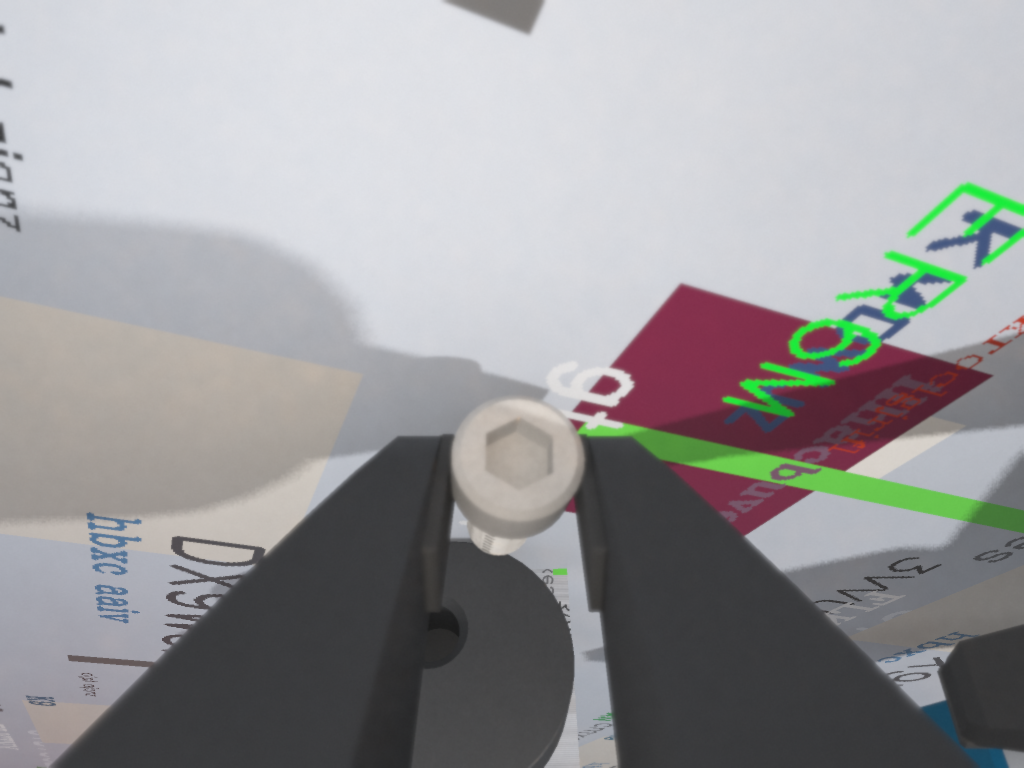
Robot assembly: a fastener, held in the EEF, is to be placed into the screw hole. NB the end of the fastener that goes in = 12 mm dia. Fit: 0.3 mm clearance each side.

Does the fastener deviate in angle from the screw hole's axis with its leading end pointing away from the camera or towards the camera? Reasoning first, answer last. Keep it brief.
Leading end at [498, 524]
30 mm back along its center line: [513, 472]
If it were straight, that would be at [493, 439]
The difference has a component of 34.4 px towards the camera
At about 5.8 px/mm, that's 34.4 / 5.8 = 5.9 mm
Its tail end leans asin(5.9 / 30) = 11° that way, so its leading end points away from the camera
So: Away
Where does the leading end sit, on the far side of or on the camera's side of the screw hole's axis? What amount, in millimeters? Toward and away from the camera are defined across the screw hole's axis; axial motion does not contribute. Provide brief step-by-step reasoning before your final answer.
Leading end at [498, 524], screw hole at [430, 629]
Gap along the axis ≈ 35.6 mm
Pushed straight in, it lands at [502, 593]
Its miss has a component of 20.8 px away from the camera
Scale that way ≈ 4.45 px/mm
Offset = 20.8 / 4.45 = 4.7 mm
So: 4.7 mm to the far side
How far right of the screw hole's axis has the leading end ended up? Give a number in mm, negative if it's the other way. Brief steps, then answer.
Leading end at [498, 524], screw hole at [430, 629]
Gap along the axis ≈ 35.6 mm
Pushed straight in, it lands at [502, 593]
Its miss has a component of 77.7 px right
Scale that way ≈ 4.57 px/mm
Offset = 77.7 / 4.57 = 17.0 mm
So: 17.0
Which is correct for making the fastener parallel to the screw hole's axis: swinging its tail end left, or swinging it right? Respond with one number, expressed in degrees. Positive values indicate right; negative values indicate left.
-4
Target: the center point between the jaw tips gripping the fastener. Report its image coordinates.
[514, 460]
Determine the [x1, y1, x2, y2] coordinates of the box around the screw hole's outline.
[401, 601, 458, 658]
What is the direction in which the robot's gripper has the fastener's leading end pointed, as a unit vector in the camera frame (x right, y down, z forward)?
[-0.09, 0.42, 0.90]
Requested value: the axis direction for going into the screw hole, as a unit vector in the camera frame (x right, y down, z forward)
[0.01, 0.58, 0.81]
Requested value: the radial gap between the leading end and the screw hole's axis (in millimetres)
17.6
